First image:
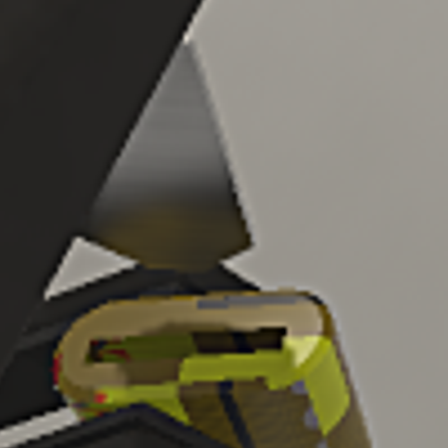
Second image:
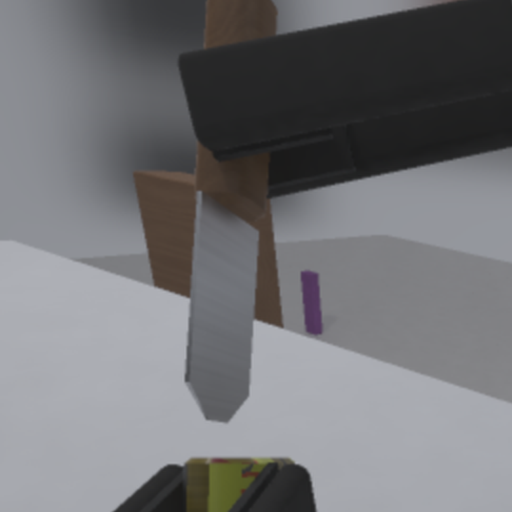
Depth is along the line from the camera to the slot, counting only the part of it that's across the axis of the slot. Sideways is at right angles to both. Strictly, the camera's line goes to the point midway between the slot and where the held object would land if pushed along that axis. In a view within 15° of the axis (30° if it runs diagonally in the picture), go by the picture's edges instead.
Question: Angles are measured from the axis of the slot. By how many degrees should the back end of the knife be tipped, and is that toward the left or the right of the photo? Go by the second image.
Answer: 1.9°, toward the left.
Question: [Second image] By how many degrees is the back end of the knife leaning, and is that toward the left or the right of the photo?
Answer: 1.9°, toward the right.
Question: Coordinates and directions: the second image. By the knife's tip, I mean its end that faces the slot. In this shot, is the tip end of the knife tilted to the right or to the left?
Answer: It's tilted to the left.
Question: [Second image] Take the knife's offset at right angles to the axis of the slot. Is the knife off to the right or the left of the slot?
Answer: It's off to the left.
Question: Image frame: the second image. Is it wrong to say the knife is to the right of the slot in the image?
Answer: Yes
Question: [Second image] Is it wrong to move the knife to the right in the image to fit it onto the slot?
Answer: No
